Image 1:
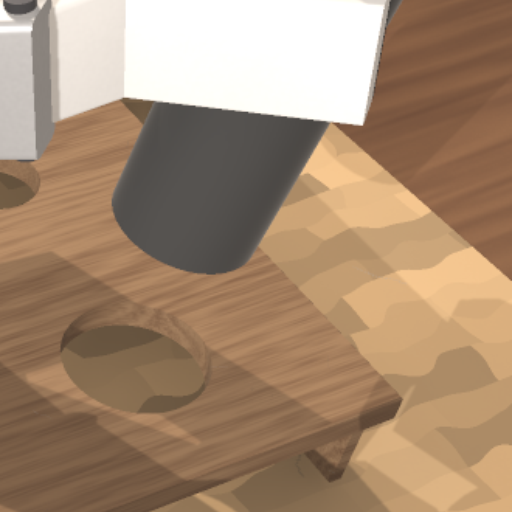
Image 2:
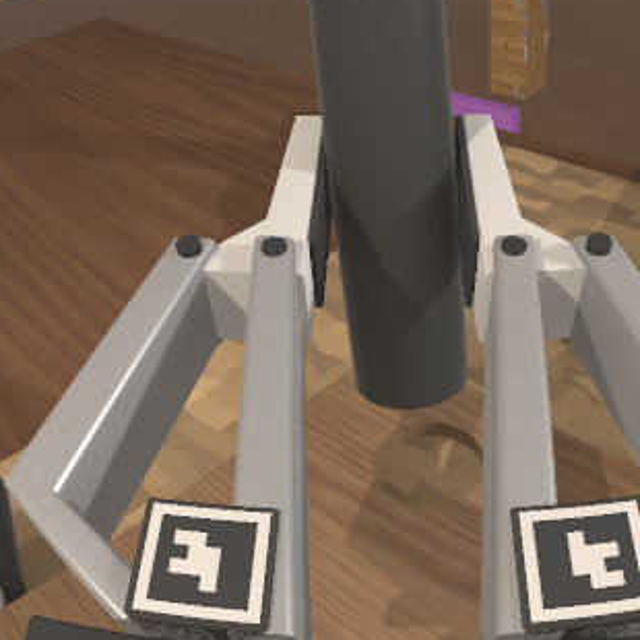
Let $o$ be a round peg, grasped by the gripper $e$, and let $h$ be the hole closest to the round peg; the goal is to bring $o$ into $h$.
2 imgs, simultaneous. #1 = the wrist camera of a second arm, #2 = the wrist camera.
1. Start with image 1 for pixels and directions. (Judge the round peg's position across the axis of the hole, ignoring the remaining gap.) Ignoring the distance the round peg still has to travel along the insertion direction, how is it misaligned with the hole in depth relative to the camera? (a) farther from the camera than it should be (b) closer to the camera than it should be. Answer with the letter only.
a
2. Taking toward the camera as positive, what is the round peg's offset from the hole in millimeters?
-3.5 mm
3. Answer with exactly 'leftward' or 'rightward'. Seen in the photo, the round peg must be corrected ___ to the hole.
leftward
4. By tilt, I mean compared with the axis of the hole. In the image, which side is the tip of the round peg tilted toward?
Left
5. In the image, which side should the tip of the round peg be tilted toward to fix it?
Right
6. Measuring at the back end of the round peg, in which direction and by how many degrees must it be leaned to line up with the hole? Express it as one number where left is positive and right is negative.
+10°
